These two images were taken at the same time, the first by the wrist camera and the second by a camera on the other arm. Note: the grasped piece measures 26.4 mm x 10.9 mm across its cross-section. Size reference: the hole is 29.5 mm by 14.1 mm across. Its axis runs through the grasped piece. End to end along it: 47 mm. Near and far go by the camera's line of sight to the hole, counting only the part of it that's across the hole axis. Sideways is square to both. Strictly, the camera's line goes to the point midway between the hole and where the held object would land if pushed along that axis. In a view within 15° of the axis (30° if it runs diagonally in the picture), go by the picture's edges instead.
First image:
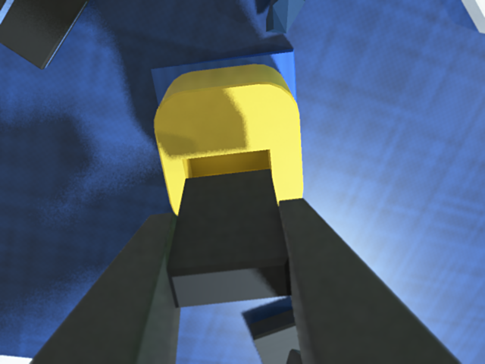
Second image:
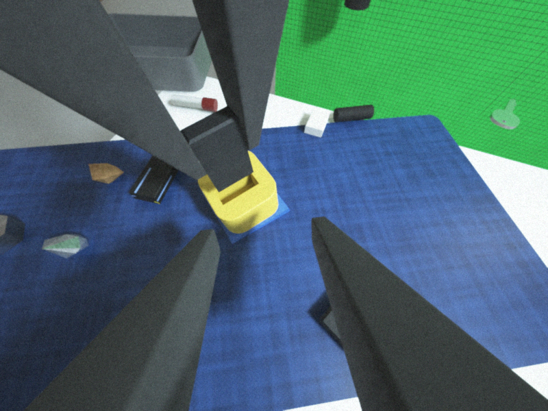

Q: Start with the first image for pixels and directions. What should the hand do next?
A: It's lined up and straight, so slide it straight in.
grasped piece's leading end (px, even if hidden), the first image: [230, 187]
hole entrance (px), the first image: [228, 173]
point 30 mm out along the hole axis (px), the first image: [228, 220]
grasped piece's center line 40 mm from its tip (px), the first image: [230, 267]
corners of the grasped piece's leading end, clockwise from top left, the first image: [190, 179], [266, 170], [268, 194], [194, 203]
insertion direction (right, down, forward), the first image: [-0.03, -0.45, 0.89]
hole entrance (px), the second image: [236, 187]
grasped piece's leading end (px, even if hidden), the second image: [233, 177]
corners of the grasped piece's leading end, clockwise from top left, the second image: [214, 182], [245, 164], [251, 172], [220, 191]
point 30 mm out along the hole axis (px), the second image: [224, 160]
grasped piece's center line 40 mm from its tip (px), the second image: [213, 133]
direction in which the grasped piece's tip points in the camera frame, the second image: [0.09, 0.41, 0.91]
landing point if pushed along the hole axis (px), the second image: [236, 186]
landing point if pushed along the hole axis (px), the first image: [229, 171]
